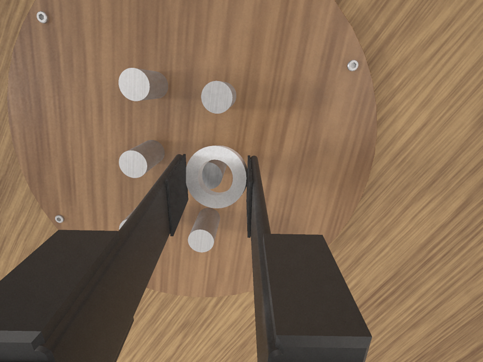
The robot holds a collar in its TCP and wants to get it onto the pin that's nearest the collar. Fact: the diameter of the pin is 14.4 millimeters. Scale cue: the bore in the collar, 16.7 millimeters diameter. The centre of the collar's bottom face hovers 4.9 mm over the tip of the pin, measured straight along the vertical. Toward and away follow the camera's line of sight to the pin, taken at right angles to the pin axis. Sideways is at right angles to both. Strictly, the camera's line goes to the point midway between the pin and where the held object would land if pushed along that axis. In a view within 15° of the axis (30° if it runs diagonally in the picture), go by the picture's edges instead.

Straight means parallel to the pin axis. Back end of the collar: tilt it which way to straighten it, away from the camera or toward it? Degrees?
Away from the camera, 5°

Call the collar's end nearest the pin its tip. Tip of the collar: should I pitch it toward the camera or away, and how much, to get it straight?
Toward, 5°

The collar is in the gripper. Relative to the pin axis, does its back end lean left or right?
left

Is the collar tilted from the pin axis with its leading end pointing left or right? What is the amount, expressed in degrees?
right, 11°

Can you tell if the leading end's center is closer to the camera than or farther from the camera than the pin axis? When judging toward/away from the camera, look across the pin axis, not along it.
closer

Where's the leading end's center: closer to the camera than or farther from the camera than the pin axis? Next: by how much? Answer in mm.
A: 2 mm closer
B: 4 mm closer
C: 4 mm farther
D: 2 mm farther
B

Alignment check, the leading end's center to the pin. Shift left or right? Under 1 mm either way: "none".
left

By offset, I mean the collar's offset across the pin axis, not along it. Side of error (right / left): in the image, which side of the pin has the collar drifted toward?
Right
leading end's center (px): (218, 175)
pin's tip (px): (208, 175)
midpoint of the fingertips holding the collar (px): (217, 178)
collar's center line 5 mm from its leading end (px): (215, 177)
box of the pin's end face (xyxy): [194, 162, 222, 189]
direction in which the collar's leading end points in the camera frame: [0.17, -0.17, 0.97]
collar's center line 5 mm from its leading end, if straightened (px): (217, 178)
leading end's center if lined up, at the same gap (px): (206, 179)
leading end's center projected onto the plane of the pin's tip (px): (219, 172)
